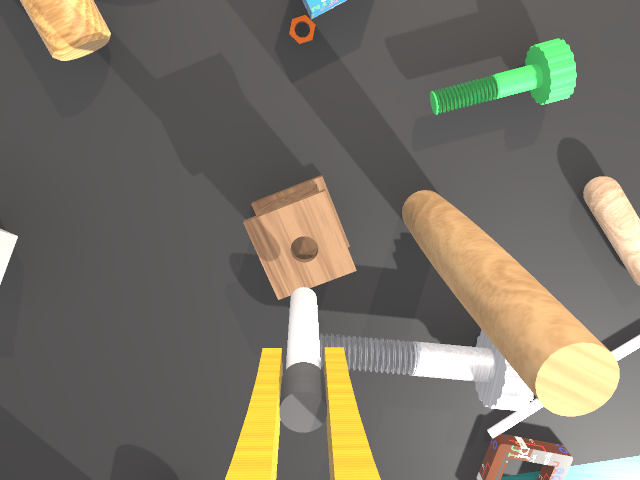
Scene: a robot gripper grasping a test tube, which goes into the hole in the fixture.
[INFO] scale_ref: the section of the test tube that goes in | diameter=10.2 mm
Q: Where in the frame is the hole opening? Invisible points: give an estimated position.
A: (304, 249)
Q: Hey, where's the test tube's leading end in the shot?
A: (303, 298)
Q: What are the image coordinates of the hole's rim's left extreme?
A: (290, 249)
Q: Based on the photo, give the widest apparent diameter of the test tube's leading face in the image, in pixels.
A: 24
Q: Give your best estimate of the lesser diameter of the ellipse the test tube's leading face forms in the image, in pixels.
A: 22
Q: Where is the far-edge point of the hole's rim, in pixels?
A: (304, 262)
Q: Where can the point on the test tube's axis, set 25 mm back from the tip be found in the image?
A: (303, 328)
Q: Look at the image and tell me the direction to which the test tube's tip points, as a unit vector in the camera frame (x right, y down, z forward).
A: [-0.03, -0.30, 0.95]
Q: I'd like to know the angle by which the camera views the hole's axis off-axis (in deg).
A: 18
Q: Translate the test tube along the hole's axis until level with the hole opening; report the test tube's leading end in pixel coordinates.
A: (303, 287)
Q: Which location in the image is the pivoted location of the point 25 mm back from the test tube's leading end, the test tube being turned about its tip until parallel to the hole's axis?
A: (303, 328)
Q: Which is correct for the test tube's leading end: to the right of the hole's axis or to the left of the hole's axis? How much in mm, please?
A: 0.3 mm left
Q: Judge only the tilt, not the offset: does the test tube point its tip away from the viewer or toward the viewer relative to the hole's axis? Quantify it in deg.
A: 0 degrees
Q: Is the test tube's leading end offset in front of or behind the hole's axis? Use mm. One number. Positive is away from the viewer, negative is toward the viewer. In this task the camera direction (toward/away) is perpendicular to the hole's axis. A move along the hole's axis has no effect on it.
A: 16.1
